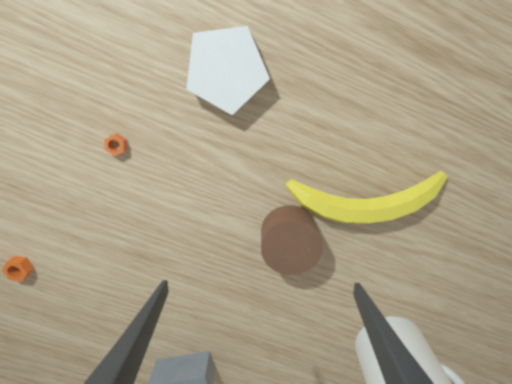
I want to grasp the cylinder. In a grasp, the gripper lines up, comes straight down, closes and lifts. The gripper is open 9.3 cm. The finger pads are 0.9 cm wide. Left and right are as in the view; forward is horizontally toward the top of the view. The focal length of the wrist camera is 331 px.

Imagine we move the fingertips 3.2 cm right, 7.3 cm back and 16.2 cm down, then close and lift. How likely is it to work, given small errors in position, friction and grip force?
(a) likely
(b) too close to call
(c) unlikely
b
